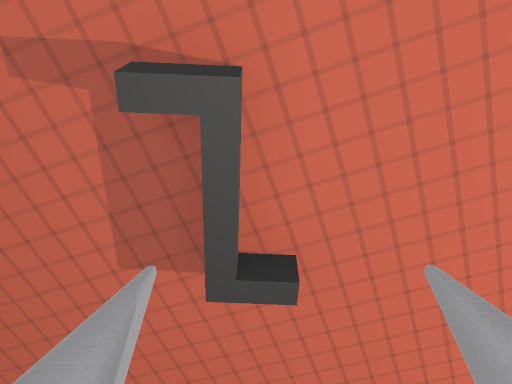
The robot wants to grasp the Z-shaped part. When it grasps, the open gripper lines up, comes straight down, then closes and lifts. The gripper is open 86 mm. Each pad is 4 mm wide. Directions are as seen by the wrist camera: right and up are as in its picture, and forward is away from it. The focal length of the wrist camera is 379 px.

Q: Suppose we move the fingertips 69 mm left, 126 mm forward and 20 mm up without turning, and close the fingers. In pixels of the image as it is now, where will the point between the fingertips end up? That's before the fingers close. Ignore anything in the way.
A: (166, 198)

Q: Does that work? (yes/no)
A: no
